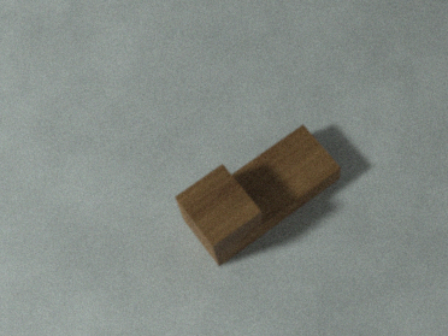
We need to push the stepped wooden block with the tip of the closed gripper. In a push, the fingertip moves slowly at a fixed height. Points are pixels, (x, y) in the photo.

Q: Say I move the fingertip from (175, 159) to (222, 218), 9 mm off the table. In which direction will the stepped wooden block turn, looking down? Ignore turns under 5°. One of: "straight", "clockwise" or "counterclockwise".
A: counterclockwise
